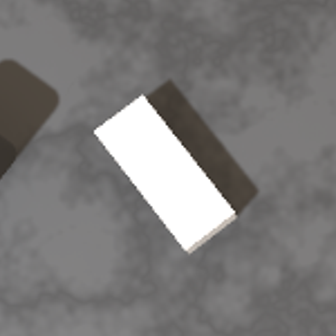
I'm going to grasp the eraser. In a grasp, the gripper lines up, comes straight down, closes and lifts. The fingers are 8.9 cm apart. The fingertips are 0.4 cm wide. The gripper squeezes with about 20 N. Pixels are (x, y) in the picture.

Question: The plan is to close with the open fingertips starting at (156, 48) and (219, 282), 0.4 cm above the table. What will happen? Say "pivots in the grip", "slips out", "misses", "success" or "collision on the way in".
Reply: slips out
